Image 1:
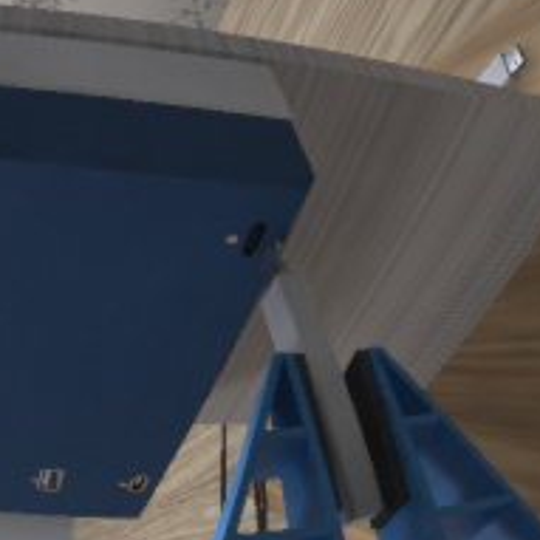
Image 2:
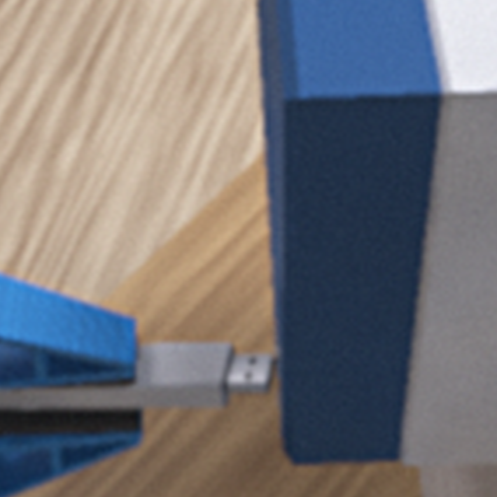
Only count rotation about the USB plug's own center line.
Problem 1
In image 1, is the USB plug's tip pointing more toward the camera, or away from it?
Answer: away
